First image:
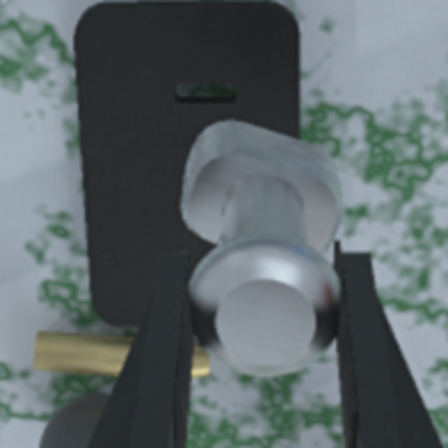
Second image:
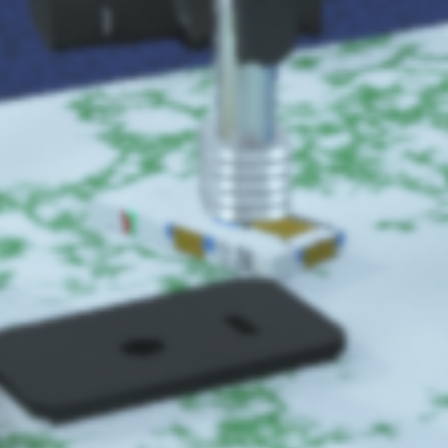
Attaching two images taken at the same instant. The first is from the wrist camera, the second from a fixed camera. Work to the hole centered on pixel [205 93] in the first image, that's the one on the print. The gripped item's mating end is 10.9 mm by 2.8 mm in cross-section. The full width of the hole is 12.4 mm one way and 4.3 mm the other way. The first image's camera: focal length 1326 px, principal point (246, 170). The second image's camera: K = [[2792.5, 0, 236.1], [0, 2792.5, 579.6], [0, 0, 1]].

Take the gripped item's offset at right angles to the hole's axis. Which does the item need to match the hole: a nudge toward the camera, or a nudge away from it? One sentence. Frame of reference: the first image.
It needs a nudge toward the camera.
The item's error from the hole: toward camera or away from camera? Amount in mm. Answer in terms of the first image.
Away from camera, 3 mm.
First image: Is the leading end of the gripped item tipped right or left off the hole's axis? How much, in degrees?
0 degrees
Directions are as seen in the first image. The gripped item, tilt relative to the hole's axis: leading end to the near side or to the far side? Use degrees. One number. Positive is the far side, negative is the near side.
3
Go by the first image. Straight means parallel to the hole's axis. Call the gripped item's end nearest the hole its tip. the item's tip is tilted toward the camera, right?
no
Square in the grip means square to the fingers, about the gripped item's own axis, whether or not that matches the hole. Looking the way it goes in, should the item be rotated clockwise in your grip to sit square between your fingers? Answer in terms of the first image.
No
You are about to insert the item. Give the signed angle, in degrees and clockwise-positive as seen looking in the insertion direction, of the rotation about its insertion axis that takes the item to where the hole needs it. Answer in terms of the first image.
-19°
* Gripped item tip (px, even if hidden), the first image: (261, 167)
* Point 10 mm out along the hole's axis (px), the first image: (203, 112)
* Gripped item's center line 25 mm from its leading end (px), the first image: (263, 223)
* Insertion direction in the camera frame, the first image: [0.01, -0.42, 0.91]
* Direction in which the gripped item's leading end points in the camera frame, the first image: [0.00, -0.37, 0.93]
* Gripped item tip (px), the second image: (243, 223)
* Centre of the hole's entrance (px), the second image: (241, 325)
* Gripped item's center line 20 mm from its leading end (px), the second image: (245, 131)
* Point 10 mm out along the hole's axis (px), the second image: (239, 282)
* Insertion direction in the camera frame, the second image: [0.04, 0.89, 0.46]
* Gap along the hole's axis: 2.8 cm
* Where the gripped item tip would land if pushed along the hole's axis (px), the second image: (249, 345)
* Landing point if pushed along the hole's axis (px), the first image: (261, 110)
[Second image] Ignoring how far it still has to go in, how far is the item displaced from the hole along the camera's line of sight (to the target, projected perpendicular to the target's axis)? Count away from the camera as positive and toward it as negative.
-12 mm
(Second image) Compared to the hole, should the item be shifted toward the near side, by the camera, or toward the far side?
Toward the far side, 12 mm.
